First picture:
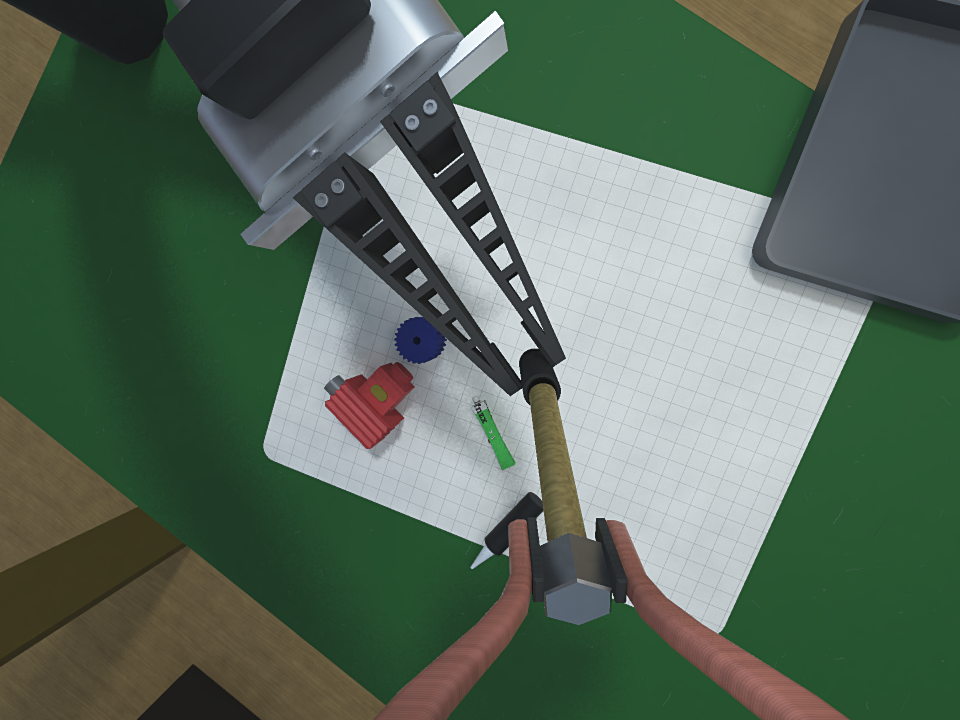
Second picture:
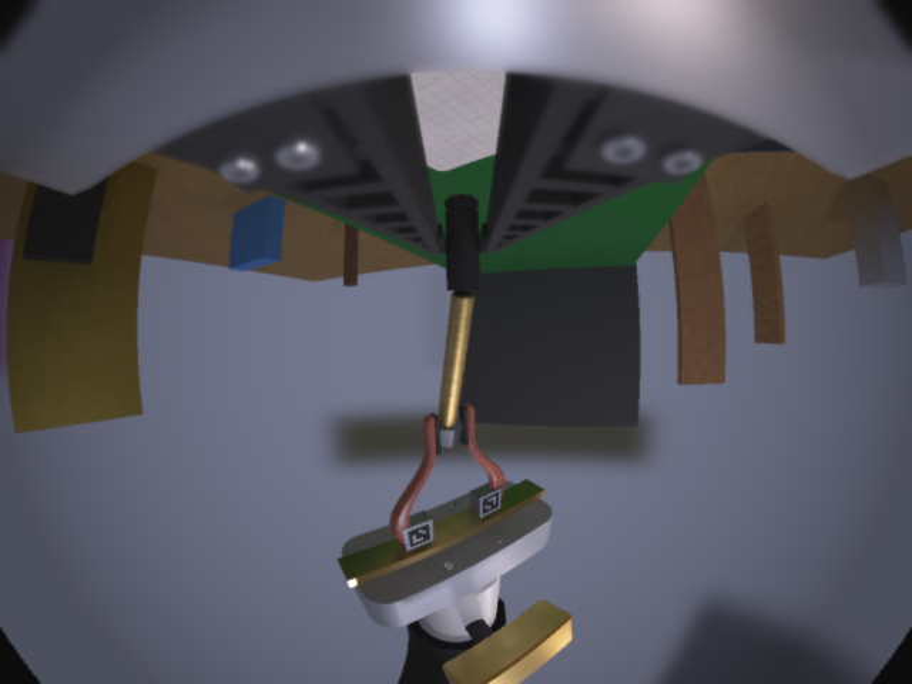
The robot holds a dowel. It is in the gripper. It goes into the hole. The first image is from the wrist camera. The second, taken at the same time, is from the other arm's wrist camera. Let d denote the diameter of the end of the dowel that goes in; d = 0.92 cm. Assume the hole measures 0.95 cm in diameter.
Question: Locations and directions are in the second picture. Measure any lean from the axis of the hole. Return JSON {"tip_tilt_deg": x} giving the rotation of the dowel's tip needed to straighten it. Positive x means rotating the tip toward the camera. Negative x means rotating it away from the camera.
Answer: {"tip_tilt_deg": -12.9}
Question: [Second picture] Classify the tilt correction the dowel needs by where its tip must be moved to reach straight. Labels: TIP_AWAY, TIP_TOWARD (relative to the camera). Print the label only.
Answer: TIP_AWAY
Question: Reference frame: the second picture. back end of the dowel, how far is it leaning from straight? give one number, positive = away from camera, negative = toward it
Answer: +12.9°
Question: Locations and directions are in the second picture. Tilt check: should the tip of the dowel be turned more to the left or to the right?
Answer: left
